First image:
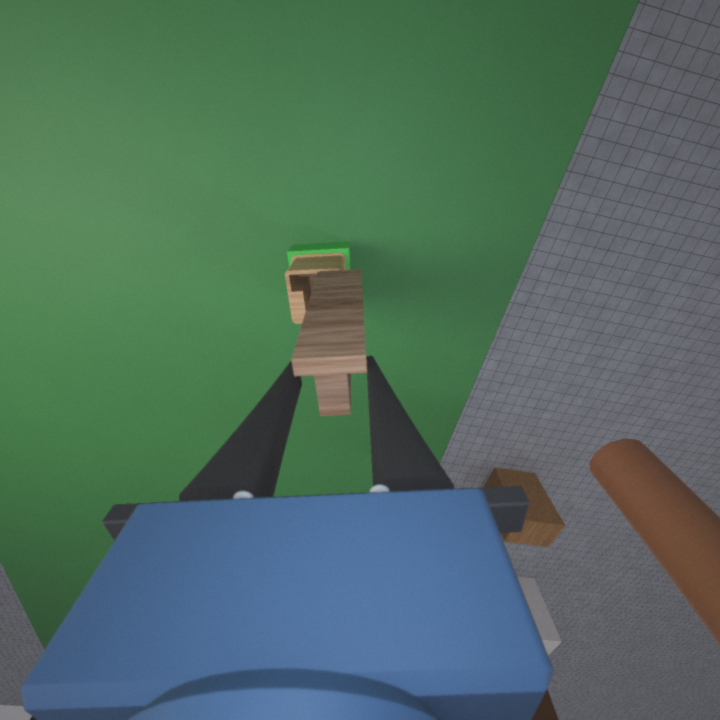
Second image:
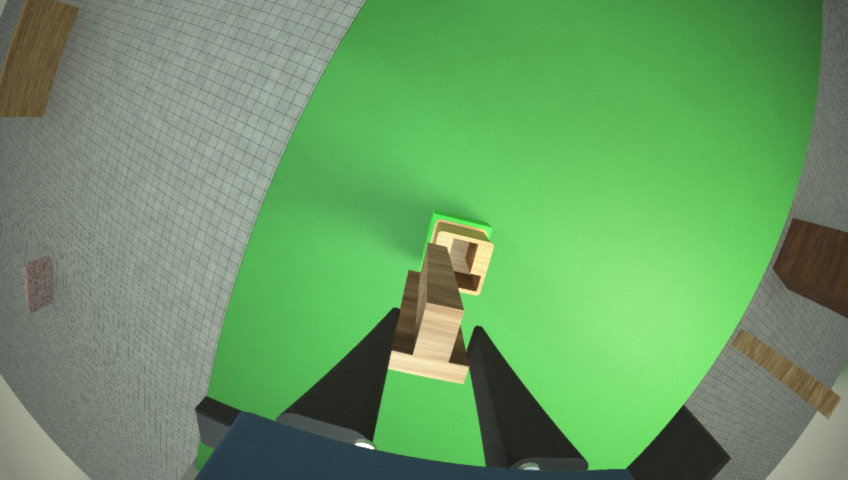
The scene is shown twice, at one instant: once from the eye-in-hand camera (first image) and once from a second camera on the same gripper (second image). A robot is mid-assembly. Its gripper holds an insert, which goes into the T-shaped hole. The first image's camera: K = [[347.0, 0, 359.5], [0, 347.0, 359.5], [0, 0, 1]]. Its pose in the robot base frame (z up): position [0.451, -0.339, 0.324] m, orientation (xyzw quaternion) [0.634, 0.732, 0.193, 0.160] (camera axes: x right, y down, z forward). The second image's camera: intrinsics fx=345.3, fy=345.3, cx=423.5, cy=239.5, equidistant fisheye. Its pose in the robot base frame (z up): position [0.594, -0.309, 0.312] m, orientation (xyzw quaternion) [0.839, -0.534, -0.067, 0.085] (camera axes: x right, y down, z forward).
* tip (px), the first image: [341, 291]
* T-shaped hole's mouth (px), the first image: [315, 296]
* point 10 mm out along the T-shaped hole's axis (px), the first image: [314, 301]
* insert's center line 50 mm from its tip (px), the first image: [338, 319]
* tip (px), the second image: [432, 265]
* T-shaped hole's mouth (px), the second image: [459, 264]
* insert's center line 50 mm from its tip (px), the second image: [433, 286]
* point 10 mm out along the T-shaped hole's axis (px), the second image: [460, 268]
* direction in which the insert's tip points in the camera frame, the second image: [0.01, -0.17, 0.98]
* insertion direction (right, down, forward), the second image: [0.02, -0.21, 0.98]
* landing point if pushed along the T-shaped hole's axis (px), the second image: [432, 264]
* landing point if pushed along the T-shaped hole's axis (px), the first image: [341, 289]
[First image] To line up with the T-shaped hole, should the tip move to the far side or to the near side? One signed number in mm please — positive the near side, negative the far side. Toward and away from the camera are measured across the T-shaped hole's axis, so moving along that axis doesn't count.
-10.1
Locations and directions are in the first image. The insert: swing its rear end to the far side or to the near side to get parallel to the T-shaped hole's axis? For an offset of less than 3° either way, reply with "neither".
neither
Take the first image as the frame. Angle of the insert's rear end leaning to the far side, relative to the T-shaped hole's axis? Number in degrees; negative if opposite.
2
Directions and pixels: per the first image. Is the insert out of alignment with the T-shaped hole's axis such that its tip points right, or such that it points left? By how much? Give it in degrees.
left, 1°
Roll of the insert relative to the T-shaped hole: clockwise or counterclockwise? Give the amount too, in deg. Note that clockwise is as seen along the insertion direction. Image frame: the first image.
0°
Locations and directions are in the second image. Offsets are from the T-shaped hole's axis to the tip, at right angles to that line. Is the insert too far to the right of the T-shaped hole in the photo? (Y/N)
N
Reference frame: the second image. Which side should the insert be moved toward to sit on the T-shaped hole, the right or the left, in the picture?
right
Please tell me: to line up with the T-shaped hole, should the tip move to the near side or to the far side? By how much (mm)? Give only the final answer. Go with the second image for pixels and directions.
far side, 3.1 mm
